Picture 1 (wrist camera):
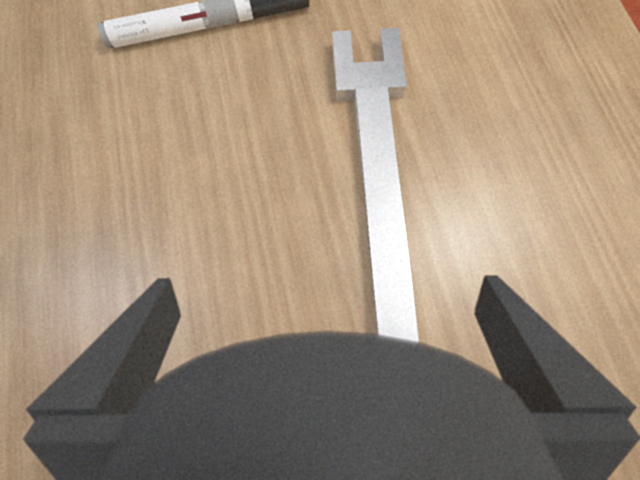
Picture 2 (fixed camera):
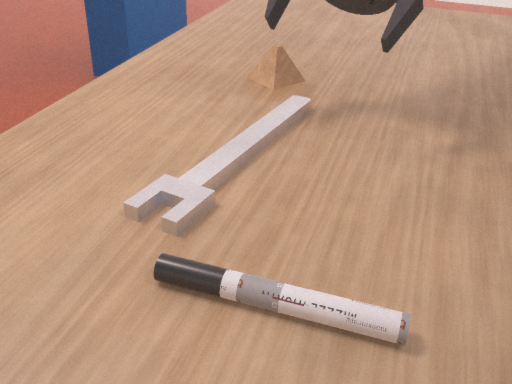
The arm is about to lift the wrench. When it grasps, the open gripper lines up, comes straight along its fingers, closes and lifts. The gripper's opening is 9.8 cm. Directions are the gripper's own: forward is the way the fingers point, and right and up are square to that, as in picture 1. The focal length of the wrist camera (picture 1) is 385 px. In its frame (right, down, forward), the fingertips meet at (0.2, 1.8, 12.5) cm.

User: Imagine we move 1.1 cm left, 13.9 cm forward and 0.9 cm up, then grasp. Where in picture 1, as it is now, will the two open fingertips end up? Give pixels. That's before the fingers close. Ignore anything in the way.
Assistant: (227, 133) and (387, 130)

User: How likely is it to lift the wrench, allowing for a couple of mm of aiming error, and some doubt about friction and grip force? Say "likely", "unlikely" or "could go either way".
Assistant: unlikely

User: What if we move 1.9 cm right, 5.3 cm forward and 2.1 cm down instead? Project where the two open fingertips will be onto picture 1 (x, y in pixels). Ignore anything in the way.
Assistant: (262, 253) and (473, 251)

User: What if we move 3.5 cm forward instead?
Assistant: (204, 237) and (450, 235)

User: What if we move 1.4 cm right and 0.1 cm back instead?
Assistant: (218, 298) and (524, 296)

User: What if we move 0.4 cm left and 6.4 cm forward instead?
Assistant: (211, 203) and (423, 200)

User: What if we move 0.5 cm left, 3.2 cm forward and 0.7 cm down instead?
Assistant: (193, 256) and (435, 254)

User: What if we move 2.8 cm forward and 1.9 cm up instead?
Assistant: (189, 202) and (463, 199)

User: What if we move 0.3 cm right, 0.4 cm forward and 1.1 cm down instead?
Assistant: (195, 311) and (476, 309)
